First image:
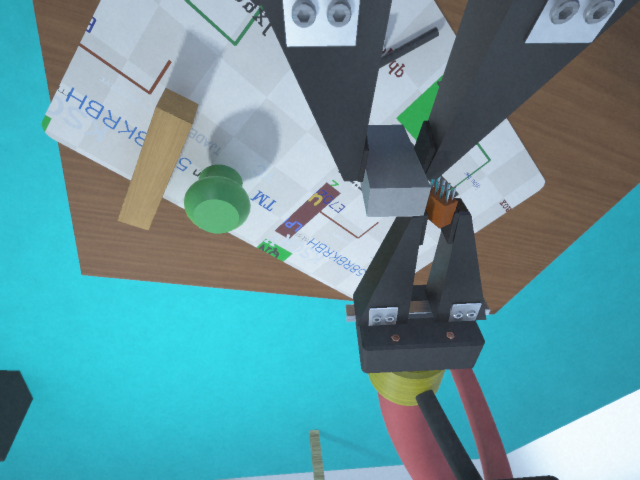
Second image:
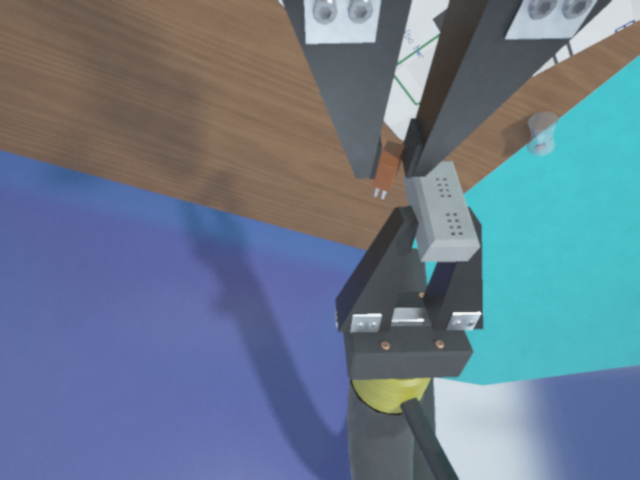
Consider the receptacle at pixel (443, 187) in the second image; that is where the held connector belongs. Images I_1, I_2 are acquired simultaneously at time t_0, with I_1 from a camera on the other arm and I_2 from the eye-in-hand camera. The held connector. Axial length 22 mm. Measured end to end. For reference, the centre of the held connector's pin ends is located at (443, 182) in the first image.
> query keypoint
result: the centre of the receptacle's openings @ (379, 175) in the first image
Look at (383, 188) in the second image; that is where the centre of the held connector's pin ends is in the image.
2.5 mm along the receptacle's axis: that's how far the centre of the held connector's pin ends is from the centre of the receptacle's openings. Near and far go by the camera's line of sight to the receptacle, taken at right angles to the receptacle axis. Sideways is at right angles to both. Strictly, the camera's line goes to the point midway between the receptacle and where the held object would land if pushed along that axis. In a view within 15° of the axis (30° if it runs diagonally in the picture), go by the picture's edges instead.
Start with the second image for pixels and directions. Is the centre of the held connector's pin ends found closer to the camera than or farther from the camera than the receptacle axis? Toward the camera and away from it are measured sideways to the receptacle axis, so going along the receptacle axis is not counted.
Closer
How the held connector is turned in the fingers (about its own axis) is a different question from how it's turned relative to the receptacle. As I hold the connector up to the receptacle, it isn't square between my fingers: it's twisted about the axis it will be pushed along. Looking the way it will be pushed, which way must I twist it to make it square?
Counterclockwise
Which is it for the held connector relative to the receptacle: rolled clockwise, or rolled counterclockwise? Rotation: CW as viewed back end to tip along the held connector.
Clockwise
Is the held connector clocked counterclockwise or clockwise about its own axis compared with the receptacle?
Clockwise
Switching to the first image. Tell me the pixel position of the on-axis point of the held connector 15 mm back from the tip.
(437, 207)
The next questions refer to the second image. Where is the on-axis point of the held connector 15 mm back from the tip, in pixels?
(388, 166)
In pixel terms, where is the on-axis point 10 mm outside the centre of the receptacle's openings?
(451, 172)
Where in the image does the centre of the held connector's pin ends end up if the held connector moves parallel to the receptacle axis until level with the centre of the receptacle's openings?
(382, 192)
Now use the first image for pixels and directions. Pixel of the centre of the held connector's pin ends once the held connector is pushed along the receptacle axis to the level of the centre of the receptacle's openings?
(445, 178)
